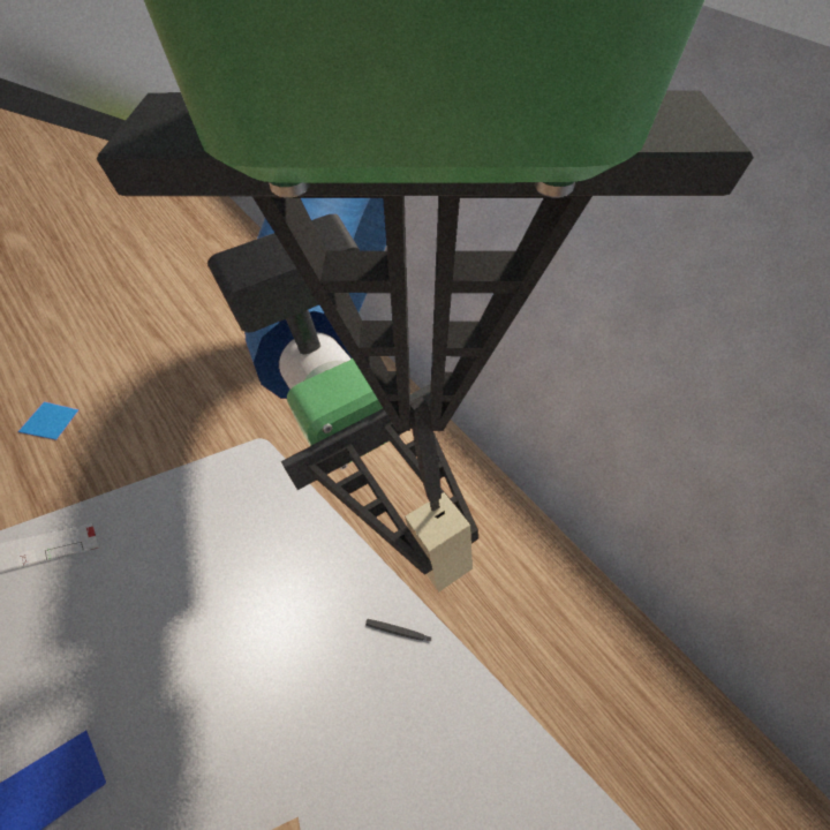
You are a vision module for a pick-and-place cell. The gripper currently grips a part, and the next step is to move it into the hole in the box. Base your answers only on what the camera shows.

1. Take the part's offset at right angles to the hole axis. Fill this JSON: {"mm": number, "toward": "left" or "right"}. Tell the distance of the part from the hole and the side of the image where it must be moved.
{"mm": 1, "toward": "right"}
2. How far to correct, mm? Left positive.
-1 mm
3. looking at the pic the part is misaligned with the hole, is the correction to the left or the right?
to the right
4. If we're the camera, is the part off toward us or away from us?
away from us
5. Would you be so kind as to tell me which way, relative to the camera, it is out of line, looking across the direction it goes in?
Away from the camera
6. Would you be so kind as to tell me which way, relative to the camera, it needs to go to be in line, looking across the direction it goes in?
Toward the camera
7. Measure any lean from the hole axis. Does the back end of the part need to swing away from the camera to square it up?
Yes
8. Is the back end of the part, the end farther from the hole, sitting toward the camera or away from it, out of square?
Toward the camera
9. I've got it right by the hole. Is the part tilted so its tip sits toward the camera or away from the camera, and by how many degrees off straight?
Tip away from the camera, 1.9°
